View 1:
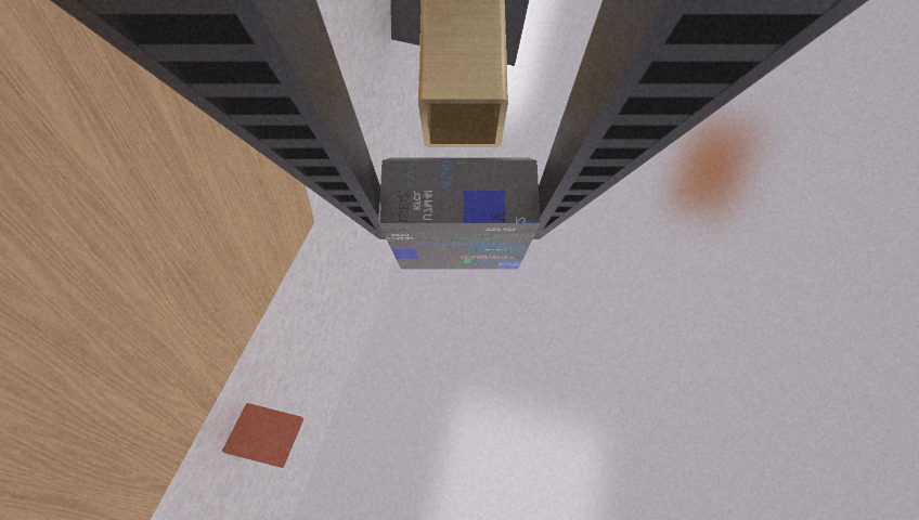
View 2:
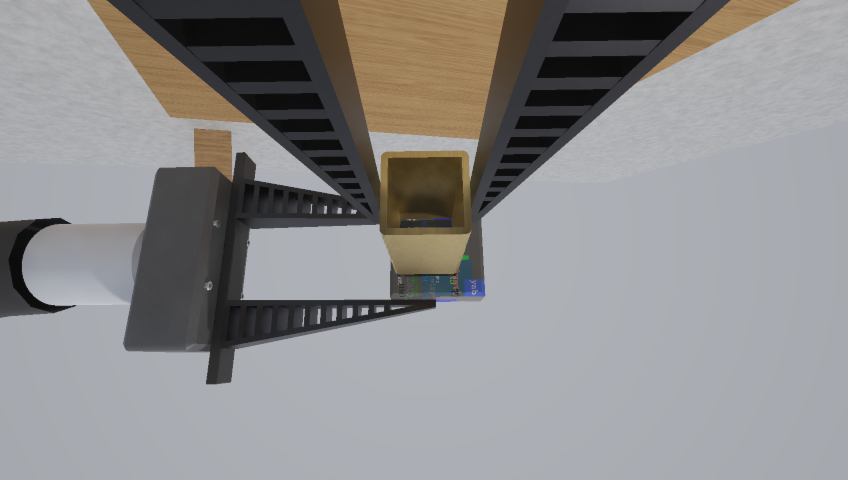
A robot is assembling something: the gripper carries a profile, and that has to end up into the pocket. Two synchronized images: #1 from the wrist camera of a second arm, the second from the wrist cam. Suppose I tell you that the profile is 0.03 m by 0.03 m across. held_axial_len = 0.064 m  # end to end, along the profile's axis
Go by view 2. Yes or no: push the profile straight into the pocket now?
No. Move the profile 4.2 mm up in the image. Then slide it straight in.
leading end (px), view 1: [462, 125]
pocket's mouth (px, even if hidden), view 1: [450, 183]
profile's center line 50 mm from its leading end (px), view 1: [462, 13]
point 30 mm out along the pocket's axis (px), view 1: [451, 109]
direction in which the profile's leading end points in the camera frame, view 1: [0.00, 0.96, -0.28]
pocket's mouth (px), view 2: [426, 247]
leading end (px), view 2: [426, 243]
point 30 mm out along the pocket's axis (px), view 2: [426, 230]
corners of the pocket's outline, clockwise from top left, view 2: [397, 220], [454, 219], [456, 275], [397, 276]
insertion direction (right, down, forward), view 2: [0.01, 0.28, 0.96]
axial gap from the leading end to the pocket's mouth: 23.0 mm
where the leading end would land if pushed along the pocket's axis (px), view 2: [426, 255]
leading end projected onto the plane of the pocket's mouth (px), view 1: [463, 183]

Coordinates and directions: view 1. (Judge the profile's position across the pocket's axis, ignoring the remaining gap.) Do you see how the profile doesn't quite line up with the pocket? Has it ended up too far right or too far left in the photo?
It's ended up too far right.

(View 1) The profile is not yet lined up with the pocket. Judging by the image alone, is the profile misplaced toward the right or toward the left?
Toward the right
